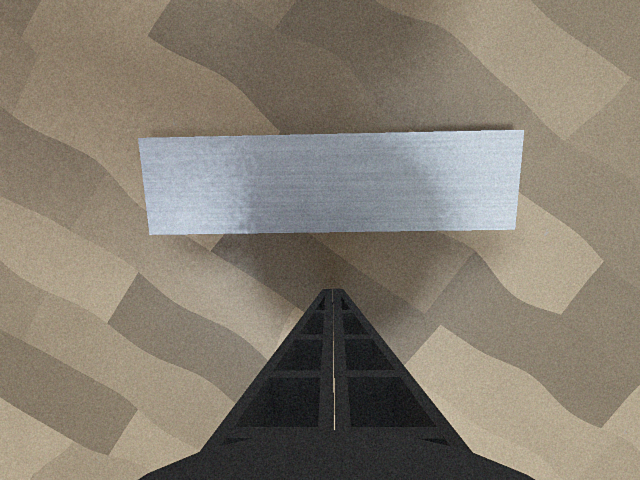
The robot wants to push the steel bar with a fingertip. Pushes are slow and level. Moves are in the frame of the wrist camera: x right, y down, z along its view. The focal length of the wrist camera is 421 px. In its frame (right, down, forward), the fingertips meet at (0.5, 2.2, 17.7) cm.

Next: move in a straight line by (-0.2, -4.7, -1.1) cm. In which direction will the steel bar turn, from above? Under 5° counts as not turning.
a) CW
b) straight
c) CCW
b

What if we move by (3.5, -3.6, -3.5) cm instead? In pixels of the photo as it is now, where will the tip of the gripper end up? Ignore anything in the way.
(438, 200)

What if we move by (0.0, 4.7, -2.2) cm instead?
(334, 430)

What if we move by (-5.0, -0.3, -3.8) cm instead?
(185, 298)

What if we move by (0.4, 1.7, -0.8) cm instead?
(343, 338)

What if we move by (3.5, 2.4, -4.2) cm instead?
(447, 384)

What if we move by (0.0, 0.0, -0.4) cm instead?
(333, 294)
